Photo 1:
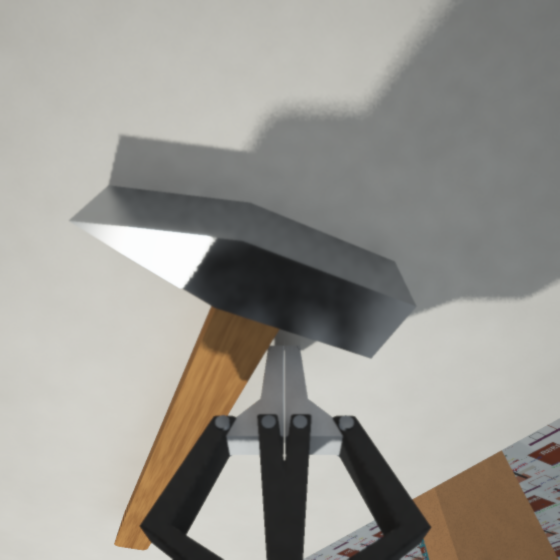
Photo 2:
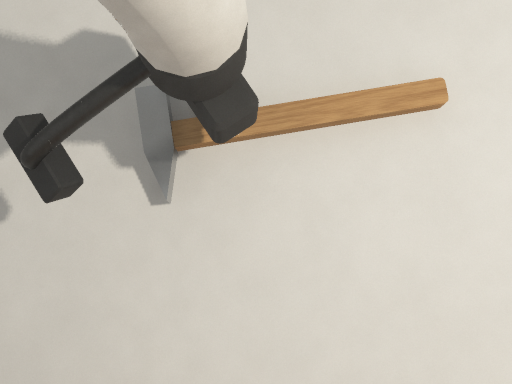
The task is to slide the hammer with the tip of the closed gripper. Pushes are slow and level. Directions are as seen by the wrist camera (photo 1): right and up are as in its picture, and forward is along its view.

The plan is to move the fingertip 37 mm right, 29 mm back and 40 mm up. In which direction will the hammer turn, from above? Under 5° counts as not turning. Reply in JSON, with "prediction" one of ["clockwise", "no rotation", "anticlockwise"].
{"prediction": "anticlockwise"}

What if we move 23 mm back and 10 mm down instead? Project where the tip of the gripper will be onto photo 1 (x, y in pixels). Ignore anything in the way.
[284, 396]

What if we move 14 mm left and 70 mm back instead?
[224, 423]

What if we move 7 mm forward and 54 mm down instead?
[283, 474]

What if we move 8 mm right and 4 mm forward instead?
[302, 353]
